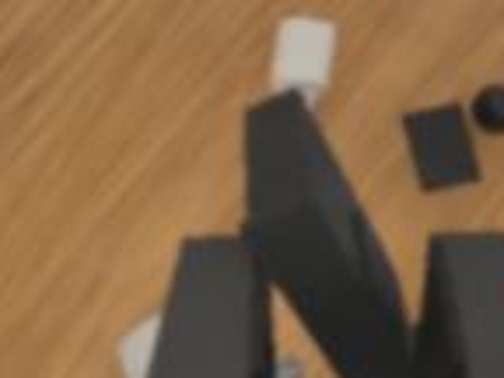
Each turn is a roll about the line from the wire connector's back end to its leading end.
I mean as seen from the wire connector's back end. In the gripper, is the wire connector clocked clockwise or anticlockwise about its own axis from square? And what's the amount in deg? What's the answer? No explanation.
24° anticlockwise
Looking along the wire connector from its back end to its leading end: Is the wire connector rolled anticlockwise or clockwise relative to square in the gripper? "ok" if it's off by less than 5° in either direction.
anticlockwise
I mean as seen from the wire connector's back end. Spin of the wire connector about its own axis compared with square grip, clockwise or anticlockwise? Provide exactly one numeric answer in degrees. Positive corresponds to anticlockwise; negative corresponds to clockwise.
24
